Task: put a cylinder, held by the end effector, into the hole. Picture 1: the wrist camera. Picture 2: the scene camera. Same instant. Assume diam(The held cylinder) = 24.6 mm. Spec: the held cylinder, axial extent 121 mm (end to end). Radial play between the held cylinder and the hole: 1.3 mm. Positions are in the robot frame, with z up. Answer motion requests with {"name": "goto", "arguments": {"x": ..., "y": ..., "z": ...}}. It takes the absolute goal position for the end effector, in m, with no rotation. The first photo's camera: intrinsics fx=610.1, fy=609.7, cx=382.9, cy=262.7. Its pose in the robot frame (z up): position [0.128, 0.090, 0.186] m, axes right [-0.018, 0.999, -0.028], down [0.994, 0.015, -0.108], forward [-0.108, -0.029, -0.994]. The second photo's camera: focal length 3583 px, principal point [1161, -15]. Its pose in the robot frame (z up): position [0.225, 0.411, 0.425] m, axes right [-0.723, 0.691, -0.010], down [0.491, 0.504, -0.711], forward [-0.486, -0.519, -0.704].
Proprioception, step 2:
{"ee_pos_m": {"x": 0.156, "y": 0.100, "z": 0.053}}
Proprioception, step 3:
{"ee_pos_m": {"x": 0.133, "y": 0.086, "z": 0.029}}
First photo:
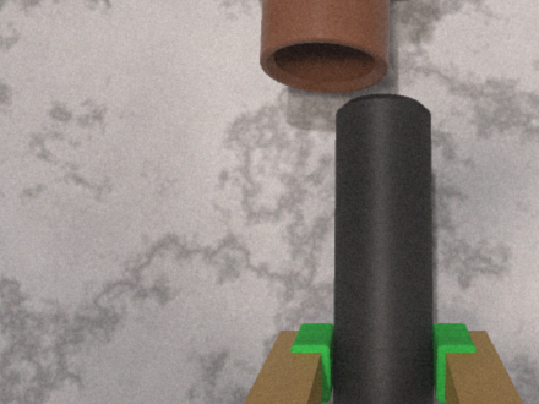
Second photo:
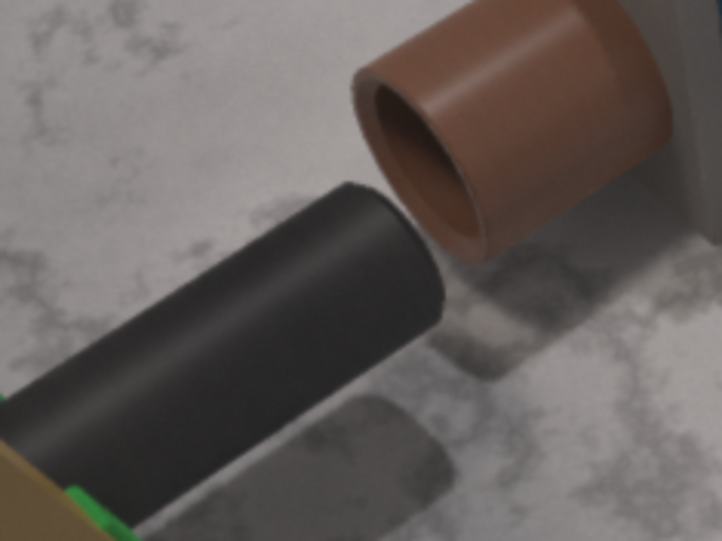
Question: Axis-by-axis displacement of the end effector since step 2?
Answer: {"x": -0.023, "y": -0.014, "z": -0.024}
